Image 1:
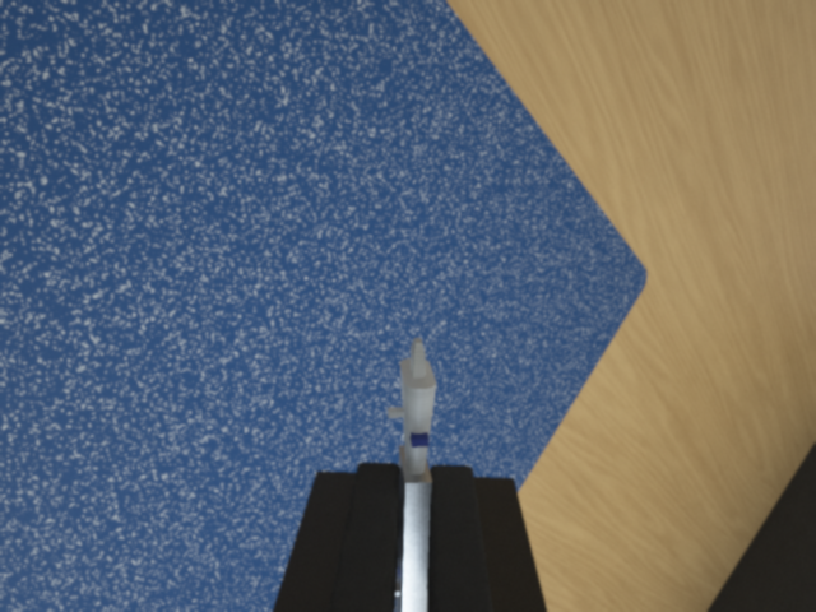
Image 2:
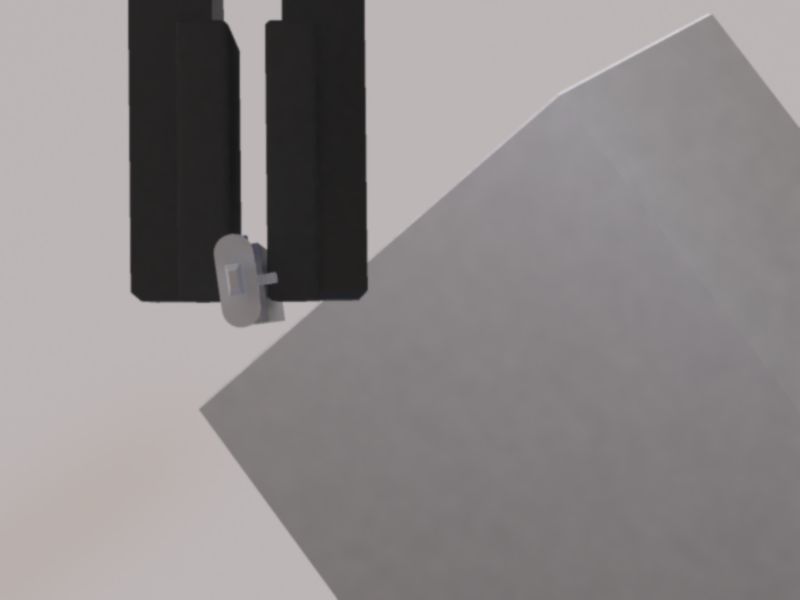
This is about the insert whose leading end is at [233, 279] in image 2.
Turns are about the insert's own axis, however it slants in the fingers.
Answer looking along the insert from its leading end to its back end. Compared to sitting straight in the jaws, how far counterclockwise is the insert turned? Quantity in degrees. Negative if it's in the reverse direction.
7

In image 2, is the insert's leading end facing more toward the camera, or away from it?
Toward
